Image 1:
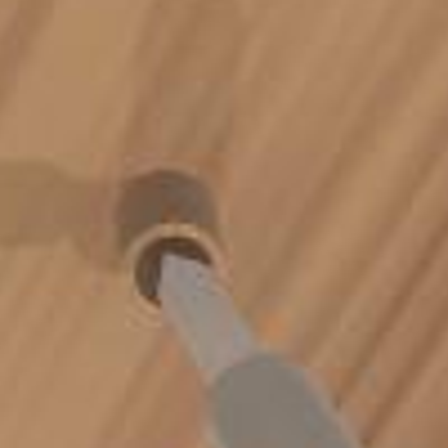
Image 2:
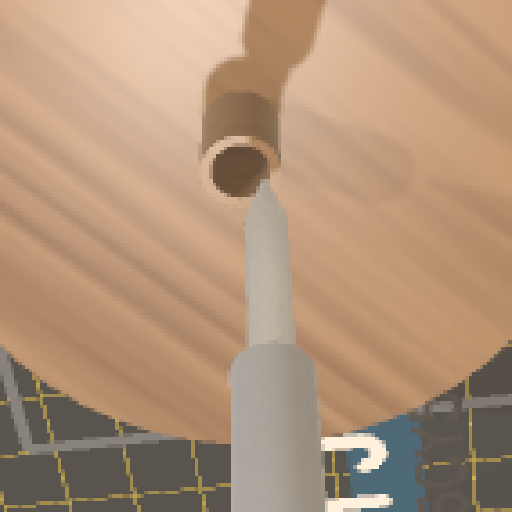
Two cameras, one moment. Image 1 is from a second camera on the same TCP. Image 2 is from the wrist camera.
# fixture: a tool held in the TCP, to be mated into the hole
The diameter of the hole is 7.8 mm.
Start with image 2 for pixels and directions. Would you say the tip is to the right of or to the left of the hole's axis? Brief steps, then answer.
Tip at (264, 181), hole at (240, 171)
Gap along the axis ≈ 2.8 mm
Pushed straight in, it lands at (263, 171)
Its miss has a component of 23.4 px to the right
Scale that way ≈ 7.73 px/mm
Offset = 23.4 / 7.73 = 3.0 mm
So: right
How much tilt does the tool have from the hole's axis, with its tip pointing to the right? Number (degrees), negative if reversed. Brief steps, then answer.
Tip at (264, 181)
50 mm back along its center line: (278, 488)
If it were straight, that would be at (274, 427)
The difference has a component of 3.1 px to the right
At about 10.18 px/mm, that's 3.1 / 10.18 = 0.3 mm
Its rear end leans asin(0.3 / 50) = 0° that way
So: 0
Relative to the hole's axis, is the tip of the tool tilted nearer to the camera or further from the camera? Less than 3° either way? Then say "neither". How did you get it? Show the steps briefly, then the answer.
If it were straight, the tool would be seen about 29° from end-on
It's seen about 38° from end-on
Its rear end leans 38 - 29 = 9° further from the camera, so its tip points nearer to the camera
So: nearer
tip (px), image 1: (167, 256)
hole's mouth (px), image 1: (173, 272)
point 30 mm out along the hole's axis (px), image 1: (195, 422)
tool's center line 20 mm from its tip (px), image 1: (218, 339)
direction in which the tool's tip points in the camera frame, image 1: [-0.35, -0.32, 0.88]
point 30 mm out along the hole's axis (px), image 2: (241, 298)
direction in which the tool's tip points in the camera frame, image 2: [0.02, -0.66, 0.75]
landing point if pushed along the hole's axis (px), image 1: (166, 245)
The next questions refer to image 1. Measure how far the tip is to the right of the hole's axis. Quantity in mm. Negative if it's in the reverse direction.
-0.4
